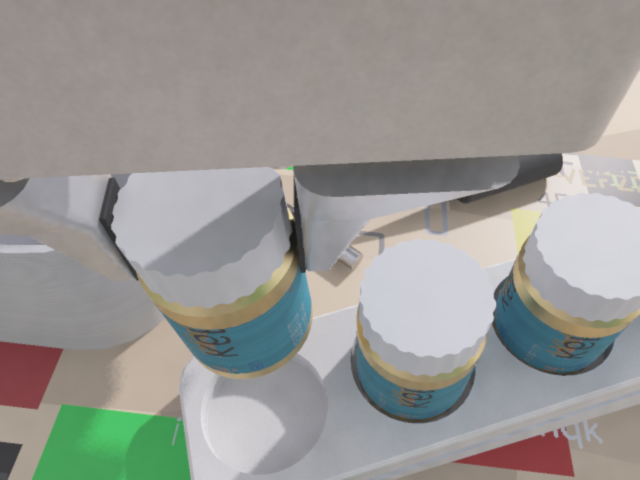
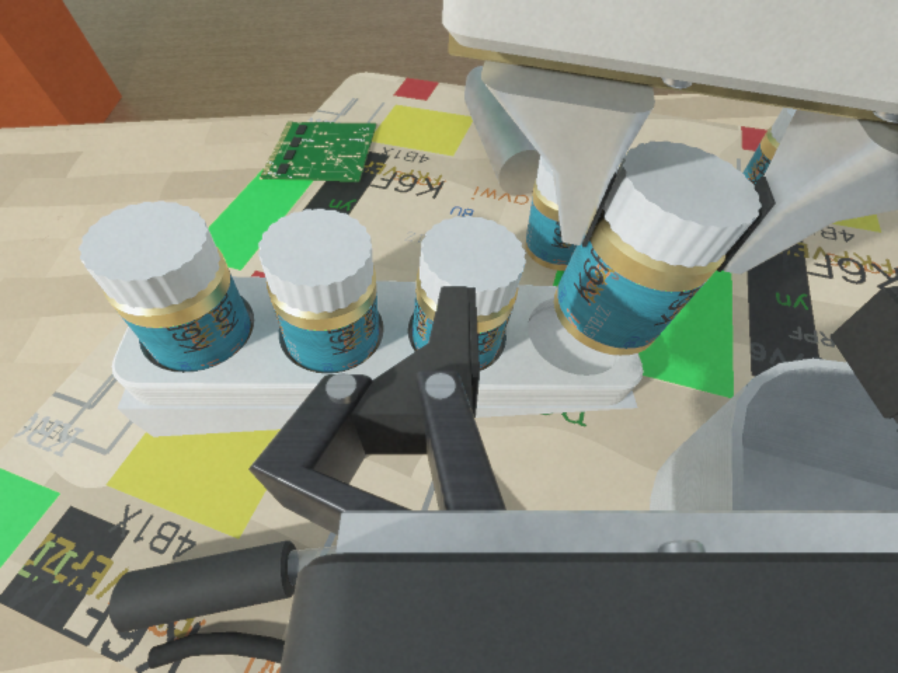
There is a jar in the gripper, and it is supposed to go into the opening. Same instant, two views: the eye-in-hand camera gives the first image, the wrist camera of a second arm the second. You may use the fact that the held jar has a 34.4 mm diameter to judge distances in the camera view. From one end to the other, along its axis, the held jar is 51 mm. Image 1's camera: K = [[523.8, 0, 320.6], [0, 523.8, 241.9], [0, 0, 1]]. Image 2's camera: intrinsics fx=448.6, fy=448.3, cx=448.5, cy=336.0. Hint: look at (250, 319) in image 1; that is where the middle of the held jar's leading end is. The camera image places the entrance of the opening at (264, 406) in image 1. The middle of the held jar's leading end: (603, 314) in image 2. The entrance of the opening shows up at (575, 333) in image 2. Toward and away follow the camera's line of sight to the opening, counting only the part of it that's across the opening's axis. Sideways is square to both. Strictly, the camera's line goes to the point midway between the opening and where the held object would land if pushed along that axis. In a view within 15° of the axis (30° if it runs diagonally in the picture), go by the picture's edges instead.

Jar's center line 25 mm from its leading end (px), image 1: (229, 272)
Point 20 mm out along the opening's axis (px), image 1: (252, 383)
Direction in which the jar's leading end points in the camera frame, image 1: [0.08, 0.55, 0.83]
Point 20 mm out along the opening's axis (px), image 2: (593, 302)
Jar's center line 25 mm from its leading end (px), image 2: (638, 260)
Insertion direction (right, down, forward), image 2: [-0.10, 0.57, 0.81]
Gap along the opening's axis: 29.9 mm
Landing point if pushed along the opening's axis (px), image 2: (573, 362)
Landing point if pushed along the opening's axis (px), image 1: (266, 361)
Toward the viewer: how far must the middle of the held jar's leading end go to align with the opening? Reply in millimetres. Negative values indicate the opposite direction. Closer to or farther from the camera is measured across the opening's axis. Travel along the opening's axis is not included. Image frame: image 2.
-13.3
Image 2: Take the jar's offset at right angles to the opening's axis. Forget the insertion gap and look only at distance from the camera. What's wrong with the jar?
Too close to the camera.
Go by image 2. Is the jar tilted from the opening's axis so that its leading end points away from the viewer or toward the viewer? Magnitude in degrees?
1 degree toward
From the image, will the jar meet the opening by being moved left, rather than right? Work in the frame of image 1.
Yes
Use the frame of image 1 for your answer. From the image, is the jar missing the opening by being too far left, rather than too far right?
No
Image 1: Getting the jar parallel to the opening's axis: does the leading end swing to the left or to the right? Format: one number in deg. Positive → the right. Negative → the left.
-1
